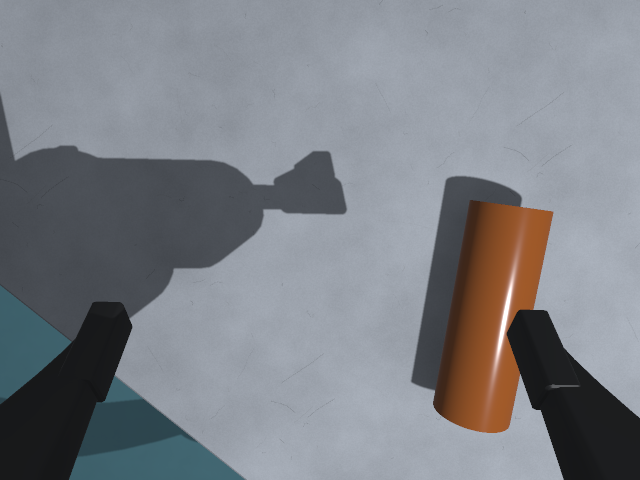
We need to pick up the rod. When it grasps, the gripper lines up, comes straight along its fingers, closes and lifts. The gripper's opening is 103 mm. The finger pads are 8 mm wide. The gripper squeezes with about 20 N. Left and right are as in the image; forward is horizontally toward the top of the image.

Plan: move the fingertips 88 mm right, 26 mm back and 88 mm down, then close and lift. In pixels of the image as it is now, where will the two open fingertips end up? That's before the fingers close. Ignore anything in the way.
(398, 313) and (617, 317)

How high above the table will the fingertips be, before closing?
36 mm

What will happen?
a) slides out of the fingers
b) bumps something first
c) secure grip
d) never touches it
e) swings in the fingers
a

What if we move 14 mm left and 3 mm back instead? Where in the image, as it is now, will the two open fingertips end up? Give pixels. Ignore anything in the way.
(78, 325) and (460, 332)

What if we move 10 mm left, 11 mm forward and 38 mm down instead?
(143, 251) and (440, 257)

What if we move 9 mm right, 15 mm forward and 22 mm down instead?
(182, 245) and (511, 252)

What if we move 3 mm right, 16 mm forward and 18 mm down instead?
(160, 246) and (498, 253)

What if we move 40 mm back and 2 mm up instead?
(135, 457) and (506, 463)

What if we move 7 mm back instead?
(130, 340) and (509, 347)
